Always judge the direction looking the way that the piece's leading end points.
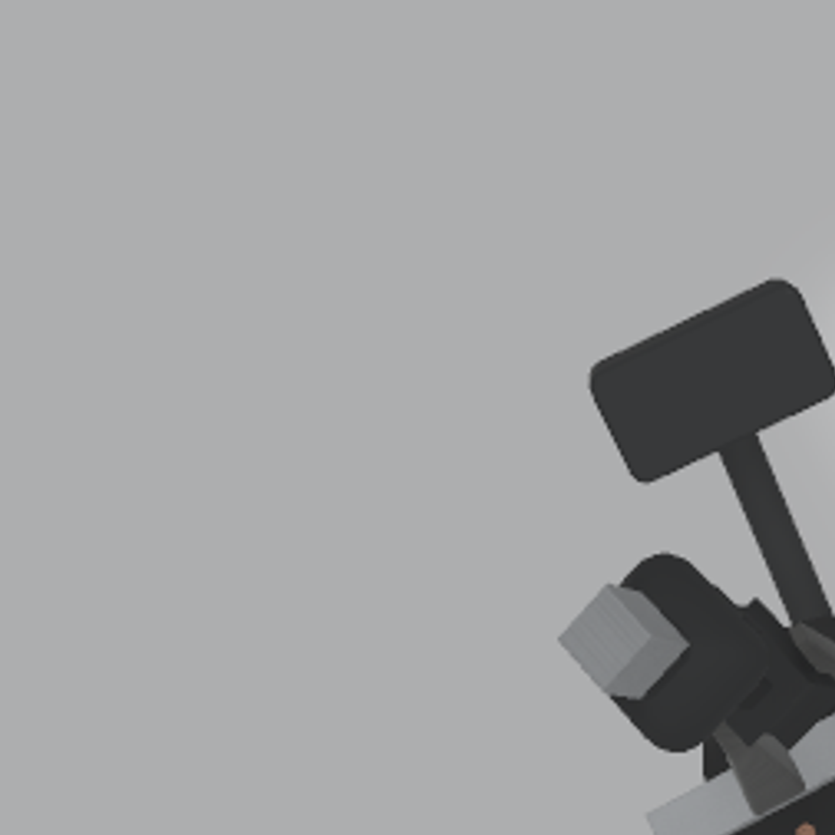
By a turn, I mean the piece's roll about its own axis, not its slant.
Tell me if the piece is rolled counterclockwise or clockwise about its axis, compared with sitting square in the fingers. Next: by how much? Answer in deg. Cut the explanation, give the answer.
16° clockwise
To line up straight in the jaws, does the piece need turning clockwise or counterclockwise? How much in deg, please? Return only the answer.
16° counterclockwise
